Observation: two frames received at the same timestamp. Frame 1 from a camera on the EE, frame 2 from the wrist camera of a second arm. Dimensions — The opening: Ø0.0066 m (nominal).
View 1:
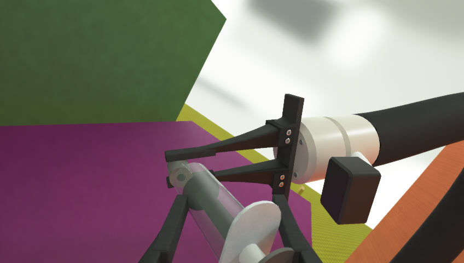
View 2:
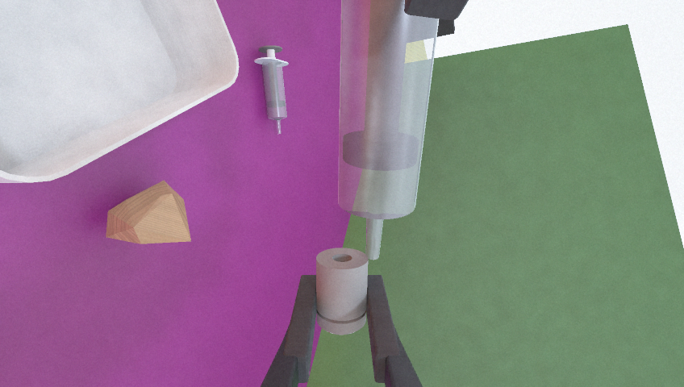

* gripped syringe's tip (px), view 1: [181, 166]
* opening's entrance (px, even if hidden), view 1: [181, 177]
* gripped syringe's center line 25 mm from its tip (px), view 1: [194, 182]
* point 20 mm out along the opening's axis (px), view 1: [185, 192]
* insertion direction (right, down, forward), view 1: [-0.34, -0.32, 0.88]
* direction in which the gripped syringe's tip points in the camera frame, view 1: [-0.51, -0.30, 0.81]
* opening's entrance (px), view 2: [342, 257]
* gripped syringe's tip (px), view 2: [372, 255]
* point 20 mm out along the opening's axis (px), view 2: [343, 199]
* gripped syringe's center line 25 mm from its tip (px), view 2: [377, 186]
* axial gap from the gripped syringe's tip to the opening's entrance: 0.10 cm
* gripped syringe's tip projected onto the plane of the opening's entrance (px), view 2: [372, 258]
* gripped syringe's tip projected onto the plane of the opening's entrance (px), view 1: [181, 165]
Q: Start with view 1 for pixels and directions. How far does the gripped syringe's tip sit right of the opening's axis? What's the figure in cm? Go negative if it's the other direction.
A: 0.25
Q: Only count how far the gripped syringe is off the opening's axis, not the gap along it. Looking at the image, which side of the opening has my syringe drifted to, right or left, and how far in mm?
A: Right, 2.5 mm
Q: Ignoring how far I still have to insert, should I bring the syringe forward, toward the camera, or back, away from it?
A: I should bring it back.
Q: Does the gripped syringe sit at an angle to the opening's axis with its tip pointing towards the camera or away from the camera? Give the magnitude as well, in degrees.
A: 2° towards
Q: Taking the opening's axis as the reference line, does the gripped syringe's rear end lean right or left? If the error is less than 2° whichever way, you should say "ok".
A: right
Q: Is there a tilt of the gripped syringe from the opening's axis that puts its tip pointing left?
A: yes
